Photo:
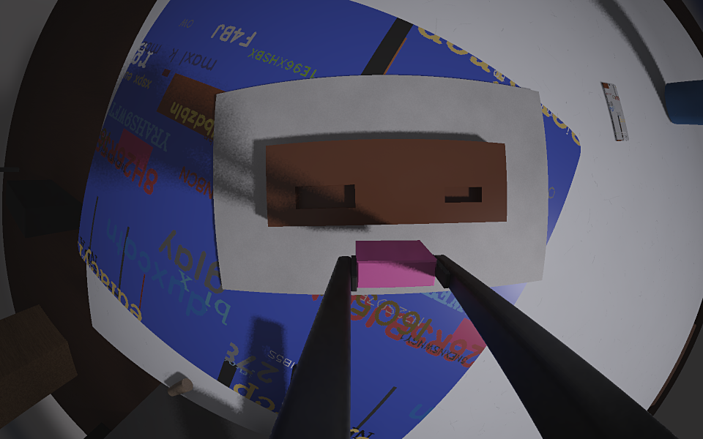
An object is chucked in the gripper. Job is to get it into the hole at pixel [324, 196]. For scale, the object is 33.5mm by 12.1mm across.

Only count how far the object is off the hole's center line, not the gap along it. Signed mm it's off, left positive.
-34.7 mm
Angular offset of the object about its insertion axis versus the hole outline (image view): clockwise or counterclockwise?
clockwise
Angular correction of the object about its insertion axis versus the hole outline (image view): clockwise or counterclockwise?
counterclockwise
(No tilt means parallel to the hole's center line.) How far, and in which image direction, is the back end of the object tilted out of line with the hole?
3° to the right
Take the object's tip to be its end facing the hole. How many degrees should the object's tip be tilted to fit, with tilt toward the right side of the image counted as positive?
3°
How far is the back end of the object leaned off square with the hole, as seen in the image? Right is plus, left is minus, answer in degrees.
3°
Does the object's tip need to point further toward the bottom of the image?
Yes
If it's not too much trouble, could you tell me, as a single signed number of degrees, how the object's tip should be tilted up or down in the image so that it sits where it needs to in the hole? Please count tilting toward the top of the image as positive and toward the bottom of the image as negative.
-6°
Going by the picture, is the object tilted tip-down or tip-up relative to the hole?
tip-up
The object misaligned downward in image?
Yes
